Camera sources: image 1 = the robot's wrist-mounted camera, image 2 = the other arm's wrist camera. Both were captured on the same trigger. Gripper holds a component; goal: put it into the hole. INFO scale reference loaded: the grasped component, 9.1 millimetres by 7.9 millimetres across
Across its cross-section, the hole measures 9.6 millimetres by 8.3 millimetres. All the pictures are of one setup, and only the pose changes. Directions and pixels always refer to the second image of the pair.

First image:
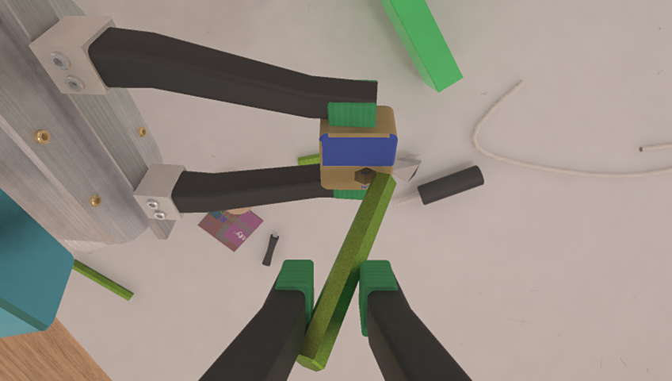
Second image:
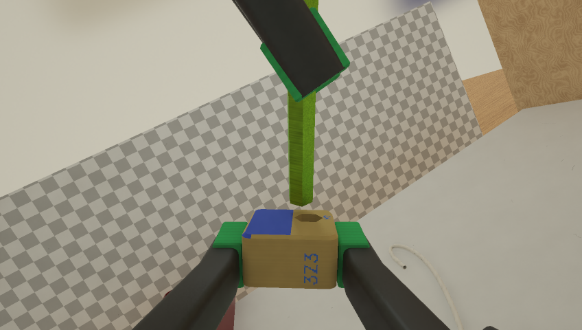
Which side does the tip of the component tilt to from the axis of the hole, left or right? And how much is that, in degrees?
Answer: 0 degrees
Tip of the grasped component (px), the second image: (300, 200)

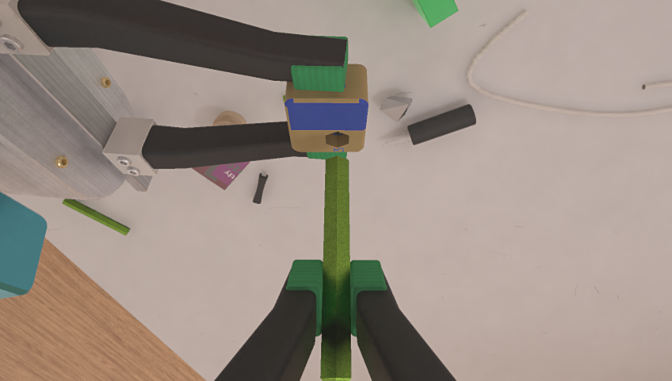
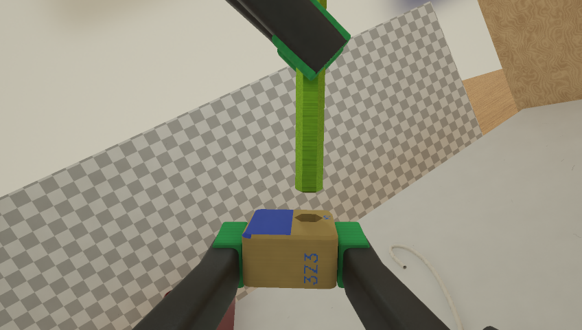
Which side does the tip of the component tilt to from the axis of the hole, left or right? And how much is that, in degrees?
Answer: 0 degrees
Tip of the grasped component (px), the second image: (308, 190)

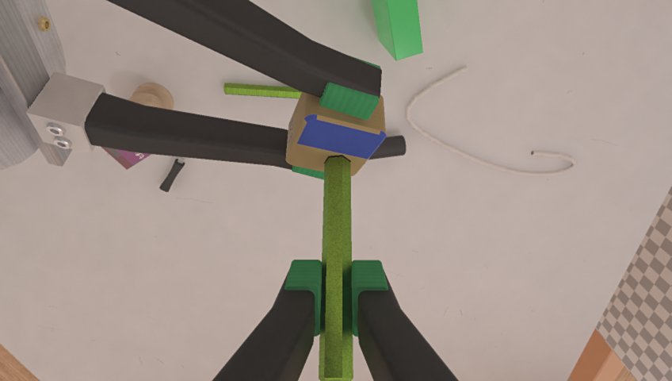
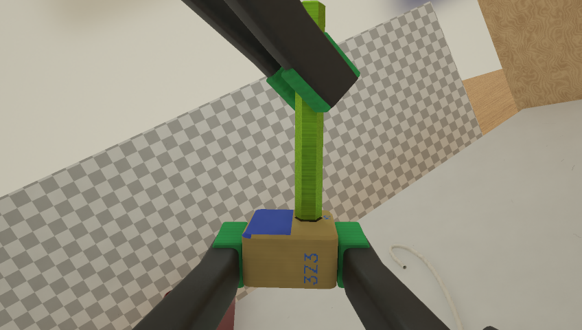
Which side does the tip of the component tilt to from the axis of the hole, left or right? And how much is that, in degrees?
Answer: 0 degrees
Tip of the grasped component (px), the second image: (308, 217)

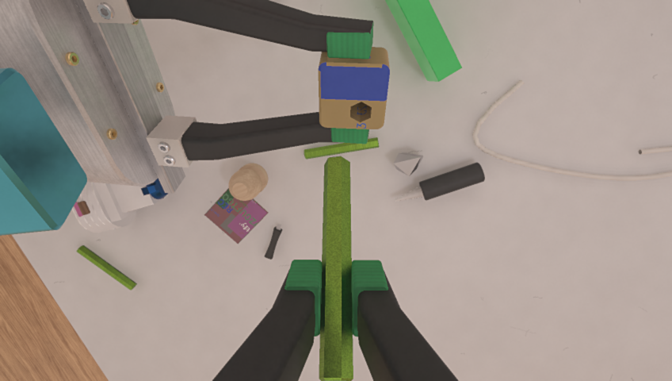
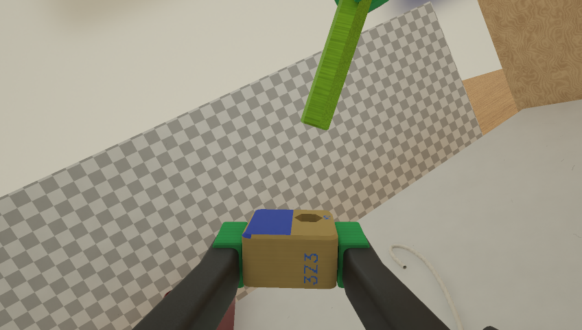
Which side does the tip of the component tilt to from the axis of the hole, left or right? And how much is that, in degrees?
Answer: Left, 18 degrees
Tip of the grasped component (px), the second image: (313, 126)
